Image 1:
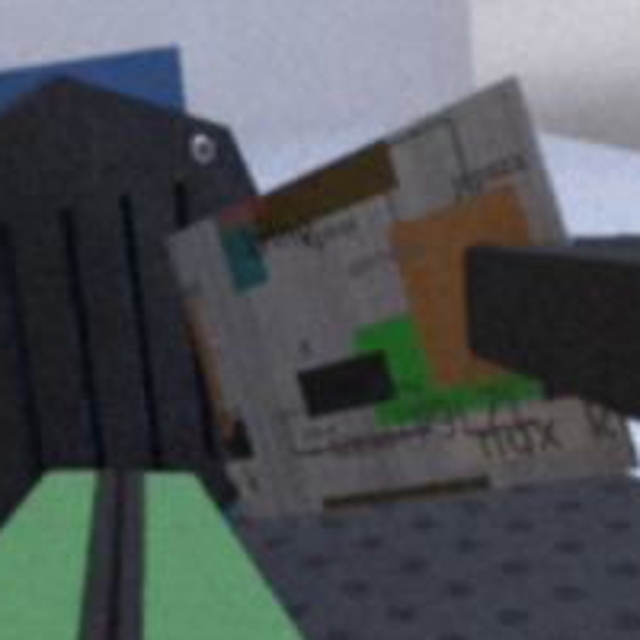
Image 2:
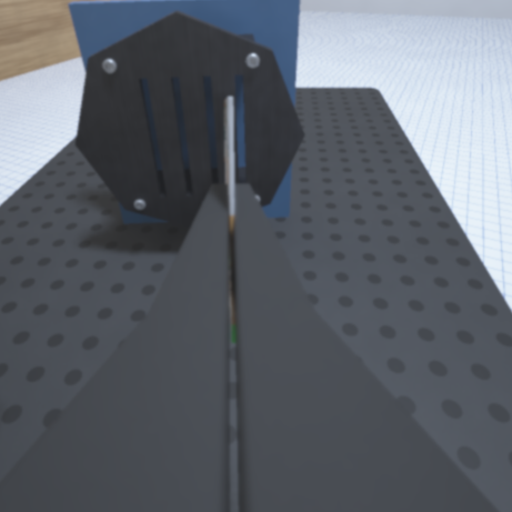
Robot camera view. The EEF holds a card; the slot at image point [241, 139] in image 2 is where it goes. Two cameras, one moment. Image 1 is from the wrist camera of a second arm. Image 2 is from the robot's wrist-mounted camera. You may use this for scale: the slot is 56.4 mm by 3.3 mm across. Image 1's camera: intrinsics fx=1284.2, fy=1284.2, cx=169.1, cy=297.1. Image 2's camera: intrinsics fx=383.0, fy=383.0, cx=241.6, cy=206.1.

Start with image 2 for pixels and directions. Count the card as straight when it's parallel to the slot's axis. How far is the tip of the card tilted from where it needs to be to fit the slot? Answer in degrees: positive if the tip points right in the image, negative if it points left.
-2°
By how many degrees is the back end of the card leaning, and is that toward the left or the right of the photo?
2°, toward the right.
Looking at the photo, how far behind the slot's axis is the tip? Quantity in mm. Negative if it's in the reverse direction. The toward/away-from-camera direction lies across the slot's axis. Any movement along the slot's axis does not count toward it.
6.8
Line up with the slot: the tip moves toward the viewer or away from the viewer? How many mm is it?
6.8 mm toward
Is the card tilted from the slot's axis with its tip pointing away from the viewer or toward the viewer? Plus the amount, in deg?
19° away
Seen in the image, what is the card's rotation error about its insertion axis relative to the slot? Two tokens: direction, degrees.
clockwise 2
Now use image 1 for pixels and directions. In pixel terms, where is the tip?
(208, 377)
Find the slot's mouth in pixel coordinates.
(195, 325)
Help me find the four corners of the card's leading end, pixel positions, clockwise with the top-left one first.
(167, 246), (171, 245), (248, 511), (245, 512)
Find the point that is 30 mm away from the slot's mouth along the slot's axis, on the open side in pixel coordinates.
(297, 349)
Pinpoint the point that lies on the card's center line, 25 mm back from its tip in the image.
(291, 353)
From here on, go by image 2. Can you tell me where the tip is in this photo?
(226, 166)
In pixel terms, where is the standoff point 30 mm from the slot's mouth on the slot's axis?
(243, 173)
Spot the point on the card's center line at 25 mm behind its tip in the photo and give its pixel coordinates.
(227, 177)
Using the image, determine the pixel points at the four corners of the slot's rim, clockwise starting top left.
(234, 75), (242, 74), (246, 193), (239, 193)
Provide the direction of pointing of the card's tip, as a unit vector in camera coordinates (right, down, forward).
[-0.05, -0.26, 0.96]
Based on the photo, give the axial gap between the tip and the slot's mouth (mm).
11.7
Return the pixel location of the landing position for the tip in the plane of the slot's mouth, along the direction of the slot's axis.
(226, 154)
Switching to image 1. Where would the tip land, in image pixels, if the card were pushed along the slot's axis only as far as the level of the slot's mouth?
(171, 367)
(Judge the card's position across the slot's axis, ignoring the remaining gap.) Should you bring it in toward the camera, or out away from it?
Out away from it
